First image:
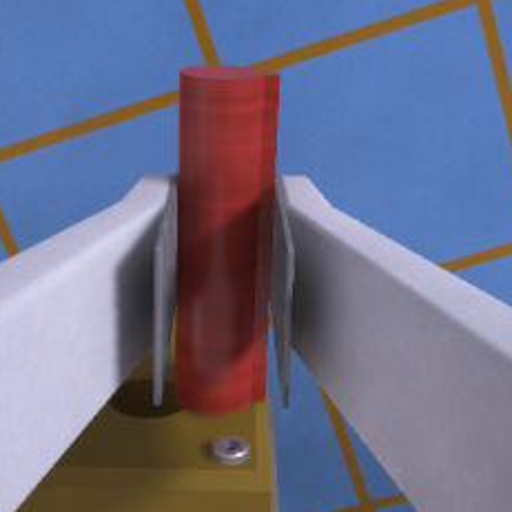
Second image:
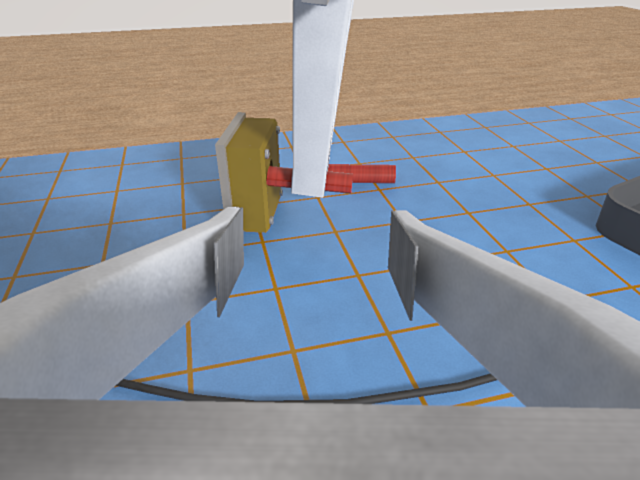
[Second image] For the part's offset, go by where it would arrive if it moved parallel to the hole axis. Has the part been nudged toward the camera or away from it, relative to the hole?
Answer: Toward it

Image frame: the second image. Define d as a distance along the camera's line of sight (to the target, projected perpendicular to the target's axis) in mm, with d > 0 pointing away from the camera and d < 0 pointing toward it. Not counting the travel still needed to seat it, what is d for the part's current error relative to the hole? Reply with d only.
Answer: -8.6

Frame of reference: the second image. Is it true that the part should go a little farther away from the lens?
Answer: Yes

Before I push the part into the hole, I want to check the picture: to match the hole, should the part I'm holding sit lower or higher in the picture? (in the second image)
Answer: higher

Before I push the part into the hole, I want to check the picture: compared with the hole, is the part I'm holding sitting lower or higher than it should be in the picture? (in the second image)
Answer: lower

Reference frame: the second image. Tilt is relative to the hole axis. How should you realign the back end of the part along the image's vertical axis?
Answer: Tilt it up

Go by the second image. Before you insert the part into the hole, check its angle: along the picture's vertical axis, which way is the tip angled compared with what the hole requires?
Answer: Up
